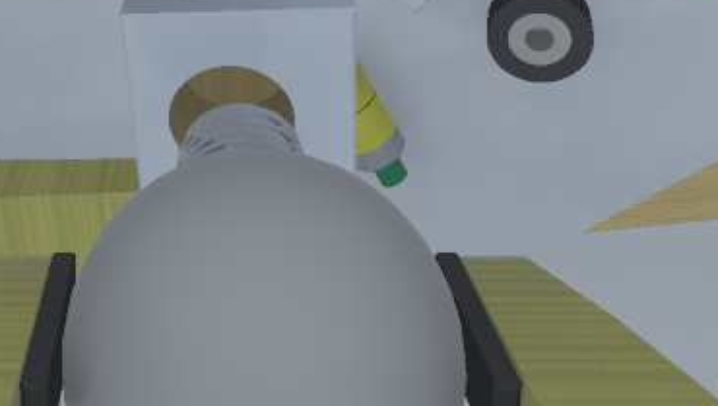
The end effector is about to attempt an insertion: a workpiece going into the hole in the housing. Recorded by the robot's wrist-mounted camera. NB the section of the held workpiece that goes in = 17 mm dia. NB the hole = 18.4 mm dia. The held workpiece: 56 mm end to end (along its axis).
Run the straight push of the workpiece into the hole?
No. Swing the workpiece's tail end 4° to the left and 11° away from the viewer, pivoting on its leading end. Shift the workpiece 1.3 mm to the left and 2.5 mm away from the viewer. Then push it straight in.
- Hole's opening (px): (231, 120)
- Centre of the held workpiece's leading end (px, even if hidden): (239, 158)
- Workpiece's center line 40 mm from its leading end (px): (261, 362)
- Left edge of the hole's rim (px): (168, 116)
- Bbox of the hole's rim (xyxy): [168, 66, 294, 171]
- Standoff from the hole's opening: 12.1 mm
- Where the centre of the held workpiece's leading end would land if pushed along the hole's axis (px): (241, 106)
